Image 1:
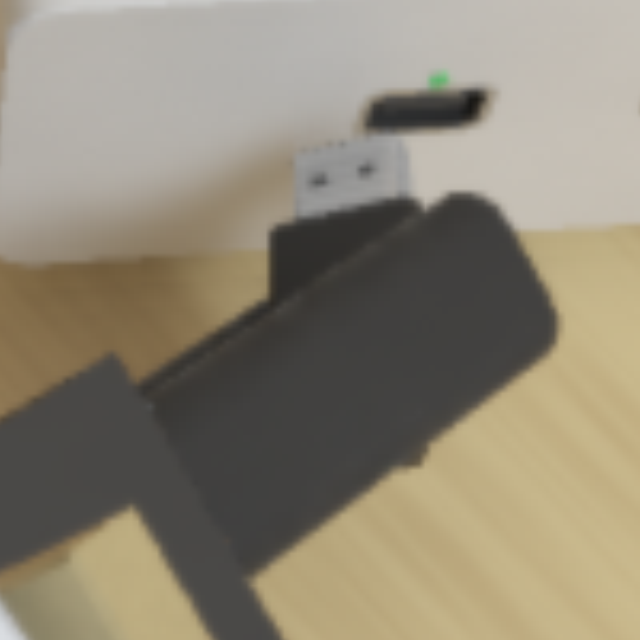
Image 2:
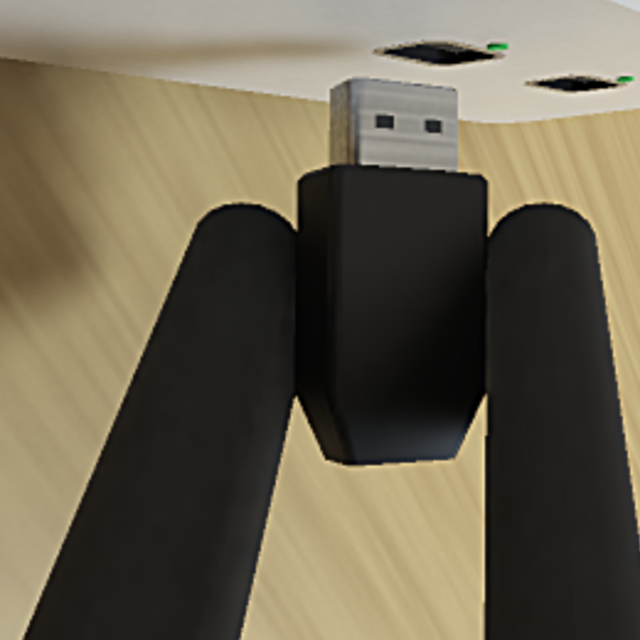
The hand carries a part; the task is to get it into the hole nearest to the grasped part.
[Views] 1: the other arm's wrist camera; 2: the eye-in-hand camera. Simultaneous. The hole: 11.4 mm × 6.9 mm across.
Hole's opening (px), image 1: (424, 111)
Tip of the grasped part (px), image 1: (351, 154)
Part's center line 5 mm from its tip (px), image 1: (353, 201)
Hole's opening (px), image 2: (441, 53)
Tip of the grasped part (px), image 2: (394, 88)
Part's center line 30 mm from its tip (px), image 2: (390, 432)
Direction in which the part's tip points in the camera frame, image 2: [0.00, -0.99, 0.13]
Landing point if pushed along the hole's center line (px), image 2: (392, 43)
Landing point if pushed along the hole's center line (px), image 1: (346, 116)

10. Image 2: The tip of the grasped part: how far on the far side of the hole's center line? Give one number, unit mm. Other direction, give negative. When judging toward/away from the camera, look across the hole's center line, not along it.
-6

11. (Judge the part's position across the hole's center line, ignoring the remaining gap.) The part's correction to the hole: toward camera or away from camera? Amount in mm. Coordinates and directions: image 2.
Away from camera, 6 mm.

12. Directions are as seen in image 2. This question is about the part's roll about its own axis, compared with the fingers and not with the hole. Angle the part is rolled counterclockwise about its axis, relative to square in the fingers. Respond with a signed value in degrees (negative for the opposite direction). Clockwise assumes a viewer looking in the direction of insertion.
-30

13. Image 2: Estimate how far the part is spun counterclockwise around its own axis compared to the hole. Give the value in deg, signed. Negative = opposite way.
29

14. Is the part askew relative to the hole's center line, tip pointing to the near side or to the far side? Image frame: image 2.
Far side

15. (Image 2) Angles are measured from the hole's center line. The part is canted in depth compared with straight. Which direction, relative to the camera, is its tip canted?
Away from the camera
